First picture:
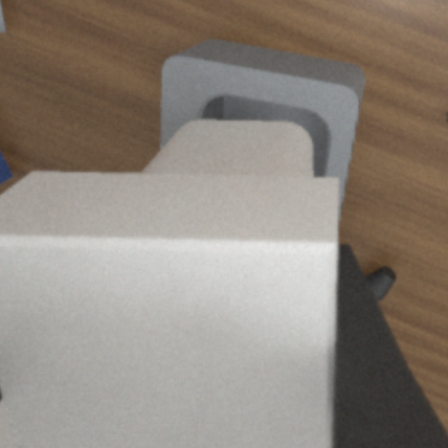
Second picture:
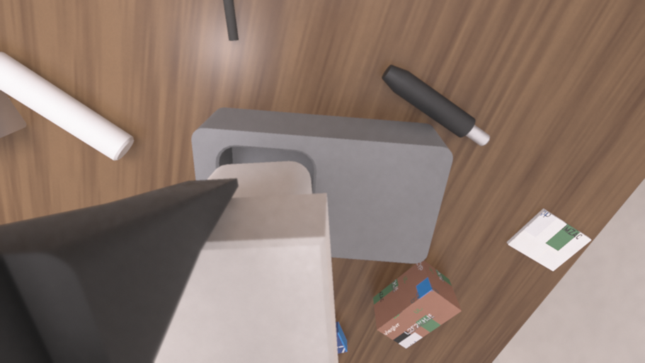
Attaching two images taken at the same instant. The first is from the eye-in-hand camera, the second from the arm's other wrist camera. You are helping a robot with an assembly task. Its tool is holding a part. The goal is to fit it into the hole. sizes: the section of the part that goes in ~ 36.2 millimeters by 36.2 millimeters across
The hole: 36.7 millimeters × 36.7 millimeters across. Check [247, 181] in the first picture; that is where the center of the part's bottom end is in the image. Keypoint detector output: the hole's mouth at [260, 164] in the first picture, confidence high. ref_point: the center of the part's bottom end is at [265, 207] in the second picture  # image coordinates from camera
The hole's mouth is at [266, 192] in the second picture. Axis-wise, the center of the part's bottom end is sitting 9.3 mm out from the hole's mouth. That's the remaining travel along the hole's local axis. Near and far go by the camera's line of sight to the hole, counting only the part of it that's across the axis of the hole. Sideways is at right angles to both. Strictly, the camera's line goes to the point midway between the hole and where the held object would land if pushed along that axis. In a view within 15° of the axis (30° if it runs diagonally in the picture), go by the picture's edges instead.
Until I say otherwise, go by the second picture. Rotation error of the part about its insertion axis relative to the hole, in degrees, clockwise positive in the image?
-8
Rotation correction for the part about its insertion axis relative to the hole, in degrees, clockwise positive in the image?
+8
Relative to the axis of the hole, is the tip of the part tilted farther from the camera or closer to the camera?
Farther
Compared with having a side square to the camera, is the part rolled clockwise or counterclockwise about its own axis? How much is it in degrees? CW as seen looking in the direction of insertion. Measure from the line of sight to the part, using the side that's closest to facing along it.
26 degrees counterclockwise
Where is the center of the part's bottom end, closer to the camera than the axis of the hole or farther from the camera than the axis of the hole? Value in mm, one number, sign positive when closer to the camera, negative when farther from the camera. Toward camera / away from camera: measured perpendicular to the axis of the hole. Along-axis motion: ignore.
-0.6
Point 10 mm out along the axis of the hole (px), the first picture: [250, 179]
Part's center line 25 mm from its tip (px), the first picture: [226, 232]
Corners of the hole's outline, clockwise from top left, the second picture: [216, 146], [315, 153], [309, 233], [222, 227]
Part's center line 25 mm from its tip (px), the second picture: [251, 243]
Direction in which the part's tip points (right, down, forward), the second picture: [0.03, -0.38, 0.93]
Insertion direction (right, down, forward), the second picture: [0.03, -0.47, 0.88]
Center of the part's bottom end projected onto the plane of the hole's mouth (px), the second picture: [269, 195]
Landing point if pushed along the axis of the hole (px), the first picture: [256, 167]
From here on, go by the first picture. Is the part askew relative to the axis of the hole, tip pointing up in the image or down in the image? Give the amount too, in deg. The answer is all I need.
1 degree up
